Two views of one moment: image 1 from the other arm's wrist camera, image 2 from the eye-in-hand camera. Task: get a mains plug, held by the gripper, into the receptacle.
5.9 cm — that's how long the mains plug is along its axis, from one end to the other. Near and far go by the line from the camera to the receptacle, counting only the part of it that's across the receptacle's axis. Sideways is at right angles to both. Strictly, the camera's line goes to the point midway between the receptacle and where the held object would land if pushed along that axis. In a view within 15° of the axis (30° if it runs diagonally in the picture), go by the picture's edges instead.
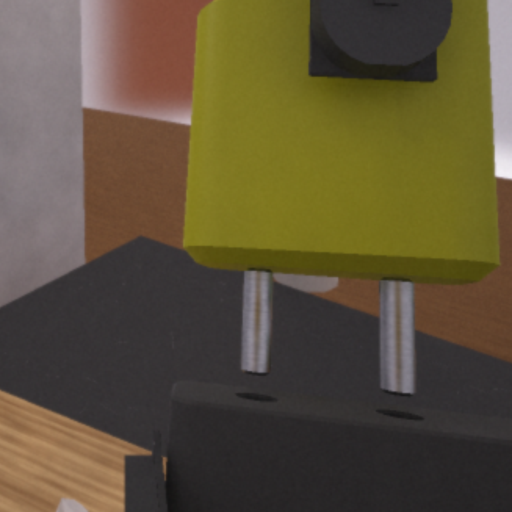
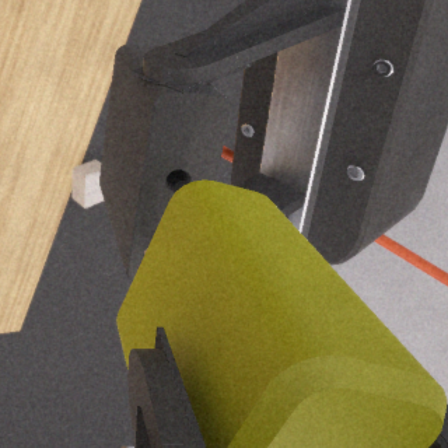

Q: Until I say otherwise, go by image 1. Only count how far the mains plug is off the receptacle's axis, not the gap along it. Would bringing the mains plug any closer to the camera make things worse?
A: No

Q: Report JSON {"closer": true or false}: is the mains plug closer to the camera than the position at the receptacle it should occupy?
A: {"closer": false}

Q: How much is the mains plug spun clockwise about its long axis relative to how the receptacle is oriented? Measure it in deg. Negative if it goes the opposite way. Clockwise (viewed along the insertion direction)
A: 13

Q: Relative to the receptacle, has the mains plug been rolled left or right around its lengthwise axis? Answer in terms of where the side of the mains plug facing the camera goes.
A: Left

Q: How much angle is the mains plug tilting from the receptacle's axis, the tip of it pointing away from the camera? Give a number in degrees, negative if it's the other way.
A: 0

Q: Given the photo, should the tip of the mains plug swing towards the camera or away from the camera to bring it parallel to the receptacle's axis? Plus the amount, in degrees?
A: 0°

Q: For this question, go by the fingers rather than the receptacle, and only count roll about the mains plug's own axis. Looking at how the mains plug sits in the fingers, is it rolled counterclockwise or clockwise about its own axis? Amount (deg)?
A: 17° clockwise

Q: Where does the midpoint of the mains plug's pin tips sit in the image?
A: (323,383)

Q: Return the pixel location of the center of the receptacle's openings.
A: (326,405)

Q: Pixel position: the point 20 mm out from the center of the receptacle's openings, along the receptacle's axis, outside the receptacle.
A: (328,262)

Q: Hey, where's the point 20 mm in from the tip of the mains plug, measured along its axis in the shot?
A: (324,244)

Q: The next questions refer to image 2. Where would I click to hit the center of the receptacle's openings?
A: (171,214)

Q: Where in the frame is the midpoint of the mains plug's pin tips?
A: (166,221)

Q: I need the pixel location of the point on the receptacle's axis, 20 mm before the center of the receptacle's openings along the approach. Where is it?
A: (200,270)

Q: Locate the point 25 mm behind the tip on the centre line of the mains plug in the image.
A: (204,297)

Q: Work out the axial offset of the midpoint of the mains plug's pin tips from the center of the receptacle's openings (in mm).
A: 2.7

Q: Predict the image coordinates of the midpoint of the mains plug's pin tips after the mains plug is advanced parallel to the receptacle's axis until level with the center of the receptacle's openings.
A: (163,214)

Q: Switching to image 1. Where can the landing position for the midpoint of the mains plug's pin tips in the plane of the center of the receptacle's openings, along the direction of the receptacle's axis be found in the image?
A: (322,402)

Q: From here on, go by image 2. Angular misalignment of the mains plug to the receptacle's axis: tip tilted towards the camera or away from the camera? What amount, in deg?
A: 0°
